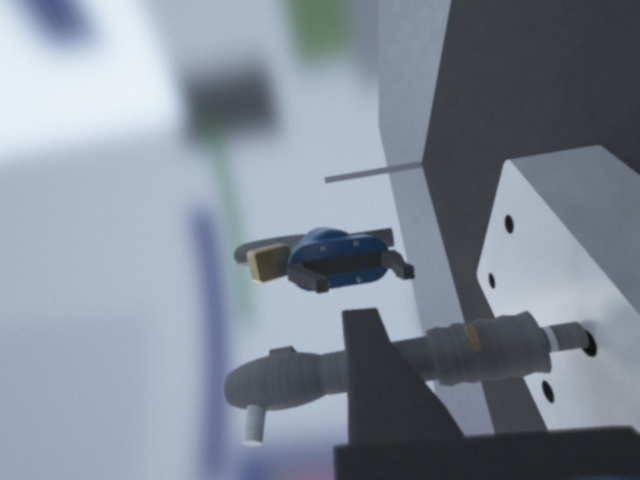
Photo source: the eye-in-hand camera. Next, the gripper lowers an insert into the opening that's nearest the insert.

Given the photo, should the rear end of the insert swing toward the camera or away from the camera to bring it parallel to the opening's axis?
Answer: toward
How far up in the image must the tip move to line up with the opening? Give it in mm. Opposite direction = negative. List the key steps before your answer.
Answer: Tip at (581,334), opening at (587,342)
Gap along the axis ≈ 0.7 mm
Pushed straight in, it lands at (584,333)
Its miss has a component of 9.7 px up in the image
Scale that way ≈ 4.46 px/mm
Offset = 9.7 / 4.46 = 2.2 mm
=> -2.2
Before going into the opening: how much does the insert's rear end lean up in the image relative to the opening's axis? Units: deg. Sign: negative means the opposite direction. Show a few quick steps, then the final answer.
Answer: Tip at (581,334)
50 mm back along its center line: (382,365)
If it were straight, that would be at (377,355)
The difference has a component of 9.9 px down in the image
At about 3.88 px/mm, that's 9.9 / 3.88 = 2.6 mm
Its rear end leans asin(2.6 / 50) = 3° that way, so its tip points up in the image
=> -3
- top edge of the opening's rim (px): (582,328)
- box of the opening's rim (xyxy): [577, 328, 597, 357]
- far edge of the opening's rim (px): (579,343)
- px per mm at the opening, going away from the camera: 2.5
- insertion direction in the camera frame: [0.98, -0.14, -0.11]
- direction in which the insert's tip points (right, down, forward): [0.93, -0.25, -0.26]
